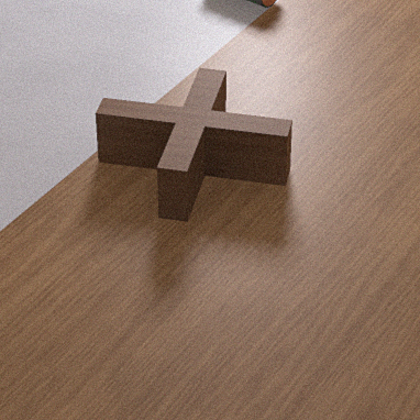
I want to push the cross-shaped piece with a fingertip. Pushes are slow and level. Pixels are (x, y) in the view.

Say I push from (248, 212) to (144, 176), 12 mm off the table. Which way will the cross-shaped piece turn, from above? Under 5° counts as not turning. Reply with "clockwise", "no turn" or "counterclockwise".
clockwise
